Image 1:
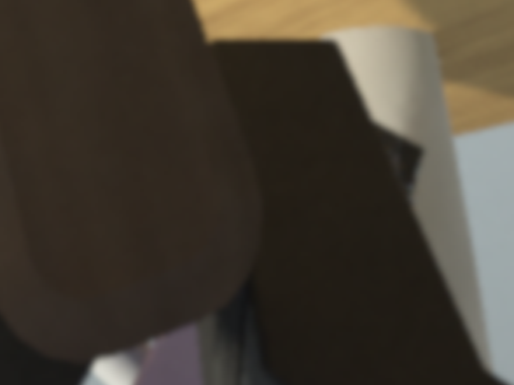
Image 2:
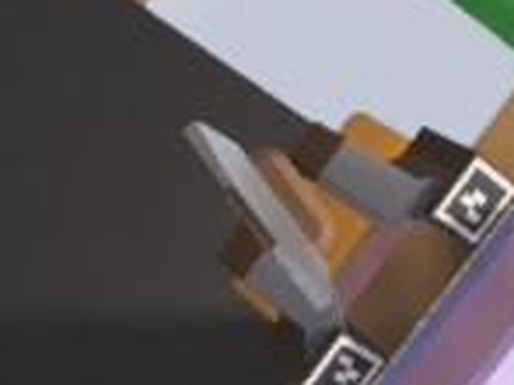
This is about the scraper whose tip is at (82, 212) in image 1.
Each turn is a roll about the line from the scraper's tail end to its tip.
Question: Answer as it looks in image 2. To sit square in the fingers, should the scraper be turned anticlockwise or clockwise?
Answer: Anticlockwise
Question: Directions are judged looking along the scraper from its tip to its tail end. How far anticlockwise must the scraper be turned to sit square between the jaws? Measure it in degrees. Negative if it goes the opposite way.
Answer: 18
